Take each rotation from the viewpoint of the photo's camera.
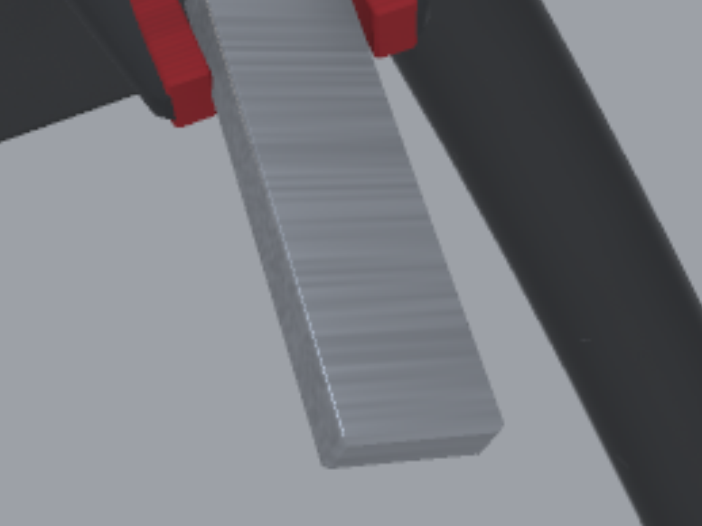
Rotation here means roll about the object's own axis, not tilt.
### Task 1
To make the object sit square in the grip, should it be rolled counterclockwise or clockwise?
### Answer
Counterclockwise
